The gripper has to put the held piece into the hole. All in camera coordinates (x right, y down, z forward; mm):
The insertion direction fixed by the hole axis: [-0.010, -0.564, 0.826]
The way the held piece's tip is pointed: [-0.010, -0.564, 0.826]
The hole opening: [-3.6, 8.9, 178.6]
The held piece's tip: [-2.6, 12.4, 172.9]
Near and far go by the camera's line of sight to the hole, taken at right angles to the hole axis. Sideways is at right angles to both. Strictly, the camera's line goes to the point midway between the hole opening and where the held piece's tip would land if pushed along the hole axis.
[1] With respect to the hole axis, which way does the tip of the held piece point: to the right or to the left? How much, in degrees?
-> 0.0°
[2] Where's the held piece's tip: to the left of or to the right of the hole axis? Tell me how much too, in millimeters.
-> right, 1 mm
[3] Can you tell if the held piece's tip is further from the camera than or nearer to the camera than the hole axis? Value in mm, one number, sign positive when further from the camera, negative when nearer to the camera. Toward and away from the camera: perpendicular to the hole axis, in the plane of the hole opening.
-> 0
